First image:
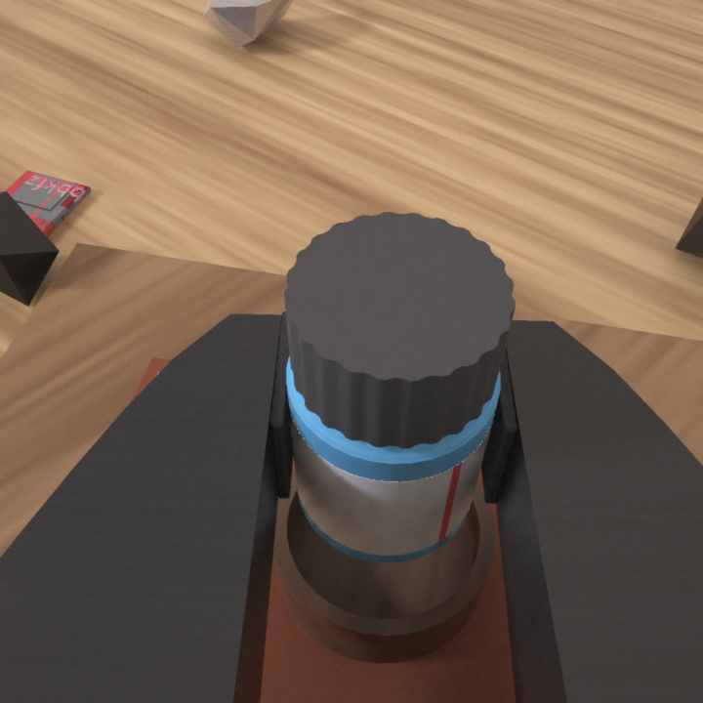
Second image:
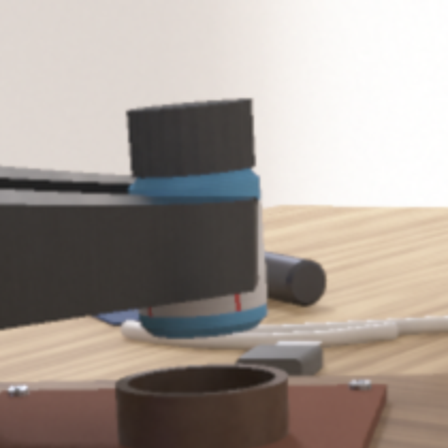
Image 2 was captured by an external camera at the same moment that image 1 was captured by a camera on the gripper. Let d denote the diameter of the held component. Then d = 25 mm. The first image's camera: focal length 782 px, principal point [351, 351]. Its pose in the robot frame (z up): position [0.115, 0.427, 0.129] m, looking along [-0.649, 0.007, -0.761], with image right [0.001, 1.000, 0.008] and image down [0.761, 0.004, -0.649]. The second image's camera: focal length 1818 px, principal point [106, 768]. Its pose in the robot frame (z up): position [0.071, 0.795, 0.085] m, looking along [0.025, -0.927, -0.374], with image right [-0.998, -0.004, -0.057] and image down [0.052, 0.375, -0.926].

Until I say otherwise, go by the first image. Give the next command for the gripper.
It's lined up and straight, so push it straight in.
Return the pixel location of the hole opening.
[383, 524]
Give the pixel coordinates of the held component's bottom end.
[384, 486]
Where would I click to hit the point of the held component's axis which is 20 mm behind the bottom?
[390, 408]
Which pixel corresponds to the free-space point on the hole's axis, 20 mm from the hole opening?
[389, 452]
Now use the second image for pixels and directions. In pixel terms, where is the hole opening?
[201, 379]
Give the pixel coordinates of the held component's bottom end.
[204, 329]
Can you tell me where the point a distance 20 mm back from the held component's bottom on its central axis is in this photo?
[197, 223]
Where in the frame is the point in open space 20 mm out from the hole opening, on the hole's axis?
[197, 275]
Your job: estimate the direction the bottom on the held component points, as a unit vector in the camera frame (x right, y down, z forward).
[0.09, 0.92, 0.37]
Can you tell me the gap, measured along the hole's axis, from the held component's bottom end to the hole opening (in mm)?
9.6 mm
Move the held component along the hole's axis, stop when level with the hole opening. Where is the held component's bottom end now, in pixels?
[205, 378]
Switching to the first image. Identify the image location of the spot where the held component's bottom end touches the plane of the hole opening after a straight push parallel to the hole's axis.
[381, 519]
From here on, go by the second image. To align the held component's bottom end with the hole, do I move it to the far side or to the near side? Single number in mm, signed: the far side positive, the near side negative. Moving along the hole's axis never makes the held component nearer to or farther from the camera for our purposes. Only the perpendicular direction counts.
-0.2
